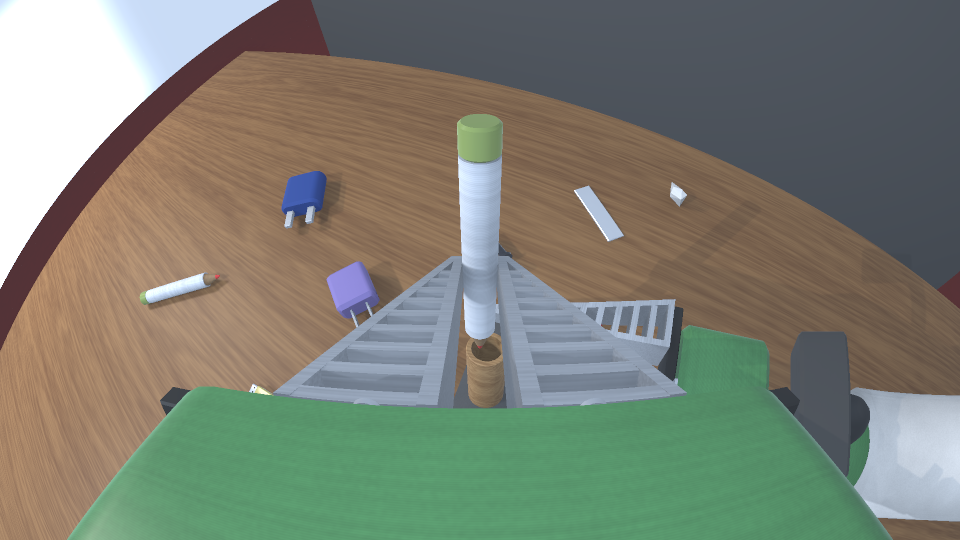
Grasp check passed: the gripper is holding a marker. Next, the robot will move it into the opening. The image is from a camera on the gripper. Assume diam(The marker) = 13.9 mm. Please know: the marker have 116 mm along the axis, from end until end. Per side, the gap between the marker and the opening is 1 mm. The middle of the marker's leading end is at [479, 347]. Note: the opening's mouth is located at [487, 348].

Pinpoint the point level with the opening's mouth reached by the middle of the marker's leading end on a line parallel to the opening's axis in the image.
[479, 348]
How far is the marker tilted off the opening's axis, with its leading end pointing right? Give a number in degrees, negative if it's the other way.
0
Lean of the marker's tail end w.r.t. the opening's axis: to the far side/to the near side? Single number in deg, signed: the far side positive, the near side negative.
0
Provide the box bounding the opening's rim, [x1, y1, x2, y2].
[471, 335, 502, 361]
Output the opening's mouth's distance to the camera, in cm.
19.5 cm
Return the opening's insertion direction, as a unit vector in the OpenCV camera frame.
[0.00, 0.72, 0.70]
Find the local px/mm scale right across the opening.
2.0
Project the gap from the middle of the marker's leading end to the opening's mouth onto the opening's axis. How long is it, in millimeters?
1.1 mm
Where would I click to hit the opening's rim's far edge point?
[487, 335]
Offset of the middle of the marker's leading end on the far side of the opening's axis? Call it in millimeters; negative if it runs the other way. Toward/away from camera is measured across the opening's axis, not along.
-0.4
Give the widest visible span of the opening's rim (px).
31
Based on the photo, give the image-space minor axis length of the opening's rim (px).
26
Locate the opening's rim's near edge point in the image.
[486, 361]
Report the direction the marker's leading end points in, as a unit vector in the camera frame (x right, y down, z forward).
[0.00, 0.72, 0.70]
